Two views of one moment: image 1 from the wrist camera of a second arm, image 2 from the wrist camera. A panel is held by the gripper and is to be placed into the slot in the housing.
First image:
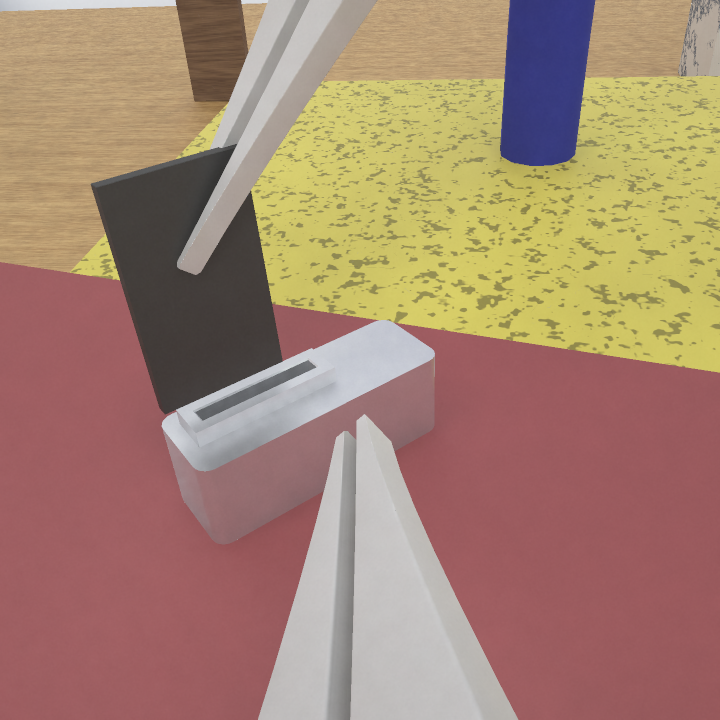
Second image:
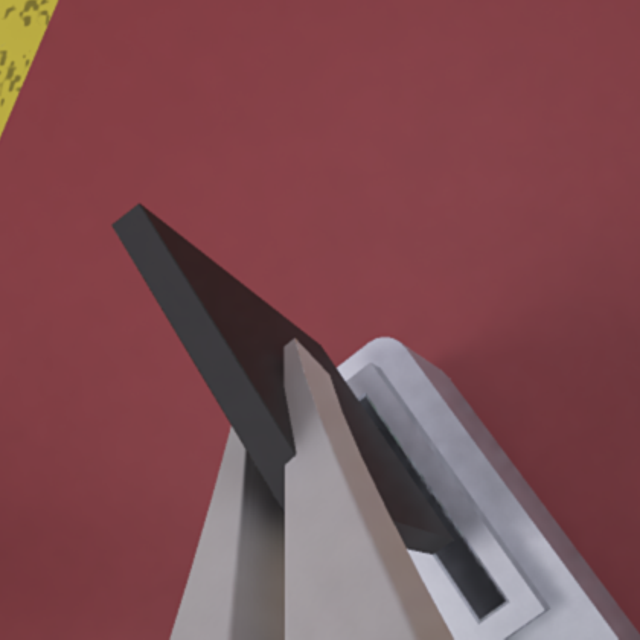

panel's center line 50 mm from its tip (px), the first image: (194, 267)
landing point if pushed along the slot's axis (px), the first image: (226, 401)
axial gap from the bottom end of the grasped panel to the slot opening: 8.3 mm
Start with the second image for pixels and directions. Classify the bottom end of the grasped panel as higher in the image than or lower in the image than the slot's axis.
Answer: higher
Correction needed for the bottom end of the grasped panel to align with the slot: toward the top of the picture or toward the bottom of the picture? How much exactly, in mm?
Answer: down, 9.4 mm
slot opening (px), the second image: (418, 501)
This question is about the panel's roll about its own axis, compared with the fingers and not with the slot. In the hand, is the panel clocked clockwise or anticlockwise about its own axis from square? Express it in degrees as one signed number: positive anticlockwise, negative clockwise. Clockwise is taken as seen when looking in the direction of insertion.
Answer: 0
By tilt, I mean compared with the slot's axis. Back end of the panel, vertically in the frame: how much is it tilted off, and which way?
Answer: 3°, up
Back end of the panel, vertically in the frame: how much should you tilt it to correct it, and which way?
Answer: 3°, down
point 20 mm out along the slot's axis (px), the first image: (250, 347)
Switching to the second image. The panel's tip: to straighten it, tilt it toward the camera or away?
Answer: Toward, by 3°.
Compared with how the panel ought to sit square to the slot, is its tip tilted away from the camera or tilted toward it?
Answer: Away from the camera
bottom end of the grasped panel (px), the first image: (223, 384)
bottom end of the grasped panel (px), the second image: (374, 444)
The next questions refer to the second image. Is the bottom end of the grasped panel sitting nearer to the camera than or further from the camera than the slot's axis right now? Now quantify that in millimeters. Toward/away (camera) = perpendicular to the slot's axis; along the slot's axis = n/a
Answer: further, 9.9 mm
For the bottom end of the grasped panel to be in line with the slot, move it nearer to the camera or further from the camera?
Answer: nearer
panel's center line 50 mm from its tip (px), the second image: (298, 401)
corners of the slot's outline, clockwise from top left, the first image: (194, 410), (307, 358), (316, 366), (202, 419)
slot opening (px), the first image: (257, 387)
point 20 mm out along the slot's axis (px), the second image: (391, 496)
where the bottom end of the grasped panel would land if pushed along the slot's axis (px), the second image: (385, 448)
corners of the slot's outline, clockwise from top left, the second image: (341, 413), (364, 395), (505, 601), (479, 620)
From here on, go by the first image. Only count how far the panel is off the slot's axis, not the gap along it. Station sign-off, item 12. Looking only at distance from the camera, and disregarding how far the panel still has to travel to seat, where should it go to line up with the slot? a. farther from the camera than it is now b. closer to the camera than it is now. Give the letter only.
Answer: a
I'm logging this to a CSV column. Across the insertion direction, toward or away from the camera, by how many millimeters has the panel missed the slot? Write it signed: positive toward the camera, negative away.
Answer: 4.5
